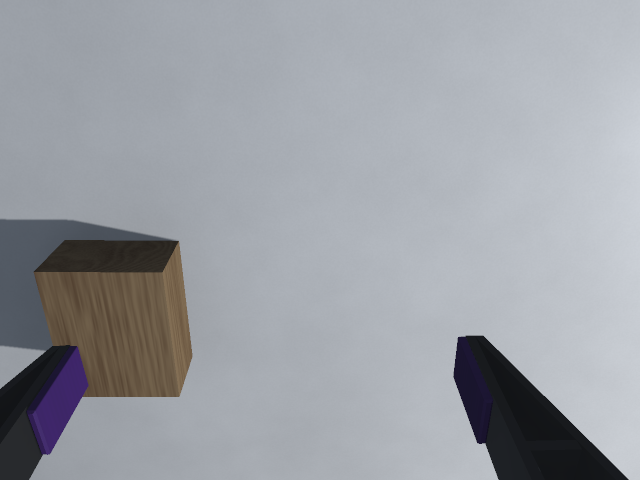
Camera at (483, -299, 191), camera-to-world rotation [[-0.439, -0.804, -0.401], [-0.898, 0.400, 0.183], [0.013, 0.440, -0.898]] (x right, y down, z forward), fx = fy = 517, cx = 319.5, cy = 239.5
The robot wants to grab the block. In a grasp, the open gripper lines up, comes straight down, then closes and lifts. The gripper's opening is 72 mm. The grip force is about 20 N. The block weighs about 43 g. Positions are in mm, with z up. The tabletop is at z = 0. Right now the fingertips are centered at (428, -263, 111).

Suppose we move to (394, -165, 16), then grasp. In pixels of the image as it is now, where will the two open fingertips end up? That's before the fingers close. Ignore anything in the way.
(34, 355) and (206, 351)

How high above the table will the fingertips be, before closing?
16 mm

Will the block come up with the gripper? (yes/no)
yes

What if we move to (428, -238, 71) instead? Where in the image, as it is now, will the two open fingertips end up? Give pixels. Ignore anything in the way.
(68, 300) and (333, 294)

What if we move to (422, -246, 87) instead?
(84, 342) and (377, 335)

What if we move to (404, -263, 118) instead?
(142, 474) and (504, 465)

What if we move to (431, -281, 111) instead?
(155, 319) and (544, 310)

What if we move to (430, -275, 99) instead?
(147, 299) and (493, 291)

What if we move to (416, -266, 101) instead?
(148, 370) and (476, 362)

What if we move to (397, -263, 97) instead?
(186, 420) and (484, 413)
